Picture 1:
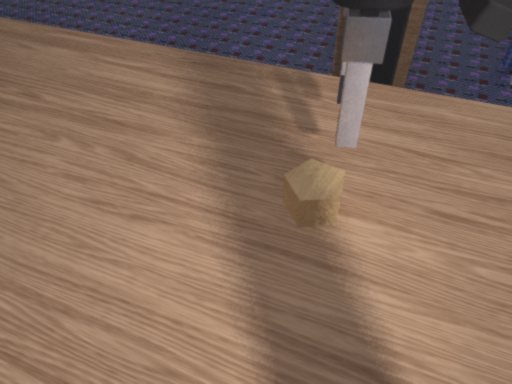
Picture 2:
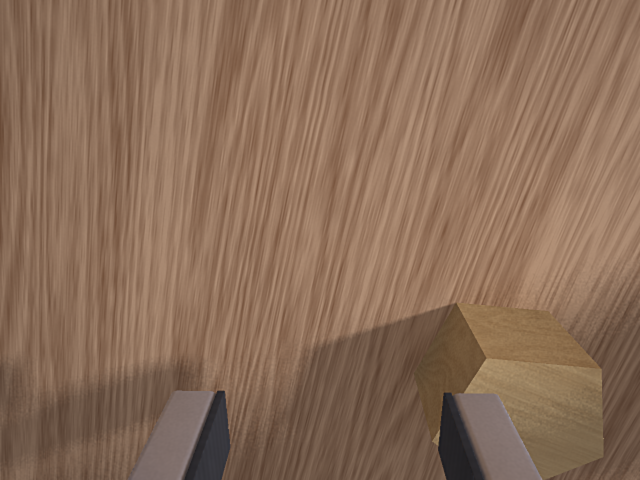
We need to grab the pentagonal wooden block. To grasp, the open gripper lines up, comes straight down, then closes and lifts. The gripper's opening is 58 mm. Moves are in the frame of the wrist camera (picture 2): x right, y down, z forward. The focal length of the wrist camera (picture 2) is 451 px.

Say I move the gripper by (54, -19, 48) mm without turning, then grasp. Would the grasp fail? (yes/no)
yes

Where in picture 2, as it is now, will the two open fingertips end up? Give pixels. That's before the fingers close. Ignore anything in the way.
(394, 318) and (548, 319)

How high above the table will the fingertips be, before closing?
9 mm

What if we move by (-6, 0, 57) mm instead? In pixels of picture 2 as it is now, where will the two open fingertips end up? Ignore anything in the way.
(242, 362) and (387, 363)

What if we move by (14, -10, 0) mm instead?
(278, 382) and (491, 384)

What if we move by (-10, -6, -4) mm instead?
(188, 400) and (406, 402)
